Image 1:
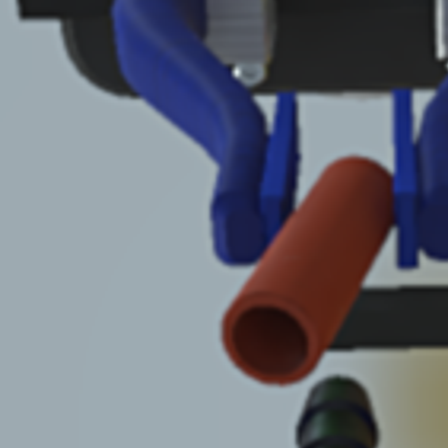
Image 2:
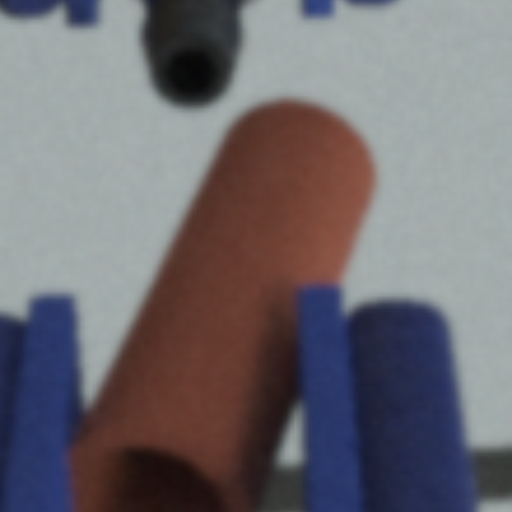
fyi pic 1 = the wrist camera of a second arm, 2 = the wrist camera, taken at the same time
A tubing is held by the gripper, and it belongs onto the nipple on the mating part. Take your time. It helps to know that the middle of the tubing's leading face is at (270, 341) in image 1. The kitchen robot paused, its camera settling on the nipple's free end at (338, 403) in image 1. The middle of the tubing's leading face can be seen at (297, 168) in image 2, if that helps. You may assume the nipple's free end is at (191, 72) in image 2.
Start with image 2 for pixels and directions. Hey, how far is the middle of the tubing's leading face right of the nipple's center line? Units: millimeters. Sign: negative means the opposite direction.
6.3
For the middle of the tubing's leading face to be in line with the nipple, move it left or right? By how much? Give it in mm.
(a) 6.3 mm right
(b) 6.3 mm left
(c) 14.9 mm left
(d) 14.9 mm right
b
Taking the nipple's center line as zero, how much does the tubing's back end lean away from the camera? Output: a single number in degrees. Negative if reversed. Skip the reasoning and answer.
0.5
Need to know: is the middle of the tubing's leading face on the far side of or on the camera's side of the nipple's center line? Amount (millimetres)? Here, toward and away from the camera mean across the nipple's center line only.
Far side, 0.2 mm
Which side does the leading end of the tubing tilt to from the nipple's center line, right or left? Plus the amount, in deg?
Right, 13.5°
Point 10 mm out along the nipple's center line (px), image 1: (341, 344)
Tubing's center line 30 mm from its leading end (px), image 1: (354, 206)
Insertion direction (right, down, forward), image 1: [0.02, 0.52, -0.86]
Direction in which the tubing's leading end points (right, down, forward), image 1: [-0.22, 0.51, -0.83]
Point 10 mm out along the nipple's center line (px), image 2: (188, 151)
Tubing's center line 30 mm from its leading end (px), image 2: (164, 480)
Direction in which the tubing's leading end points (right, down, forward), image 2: [0.18, -0.50, 0.85]
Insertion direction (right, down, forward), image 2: [-0.05, -0.50, 0.86]
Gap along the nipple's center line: 11.7 mm
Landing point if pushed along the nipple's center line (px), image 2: (292, 75)
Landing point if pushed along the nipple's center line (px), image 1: (261, 409)
